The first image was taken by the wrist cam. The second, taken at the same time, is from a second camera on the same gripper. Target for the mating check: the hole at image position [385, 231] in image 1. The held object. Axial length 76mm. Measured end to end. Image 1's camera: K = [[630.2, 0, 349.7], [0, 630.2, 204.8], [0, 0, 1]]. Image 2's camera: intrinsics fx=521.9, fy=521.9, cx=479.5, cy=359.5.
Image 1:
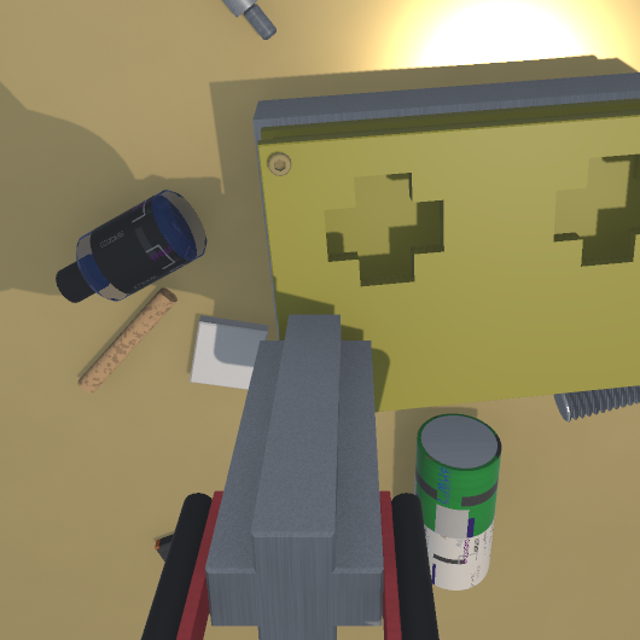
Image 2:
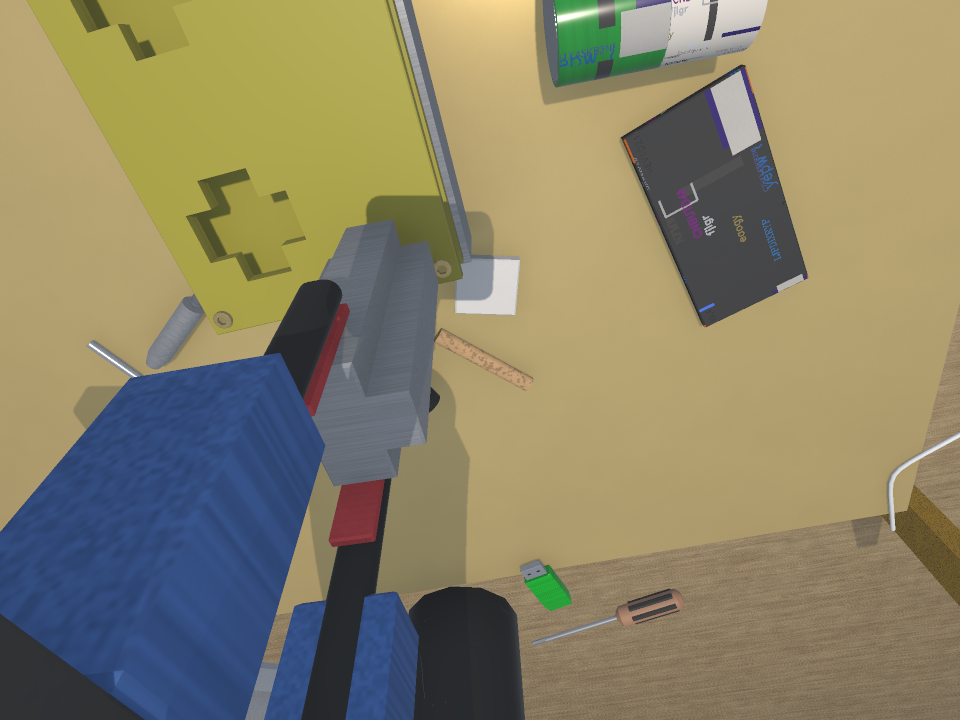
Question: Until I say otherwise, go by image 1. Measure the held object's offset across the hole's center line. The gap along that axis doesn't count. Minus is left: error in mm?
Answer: -25.8 mm
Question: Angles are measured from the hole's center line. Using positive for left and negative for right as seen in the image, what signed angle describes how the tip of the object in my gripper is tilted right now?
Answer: -4.5°
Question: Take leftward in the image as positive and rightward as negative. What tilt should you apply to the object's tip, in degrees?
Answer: 4.5°
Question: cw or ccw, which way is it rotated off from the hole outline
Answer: cw
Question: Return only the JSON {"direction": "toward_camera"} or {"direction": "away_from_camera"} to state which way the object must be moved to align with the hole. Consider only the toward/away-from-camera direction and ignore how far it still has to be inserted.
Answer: {"direction": "toward_camera"}
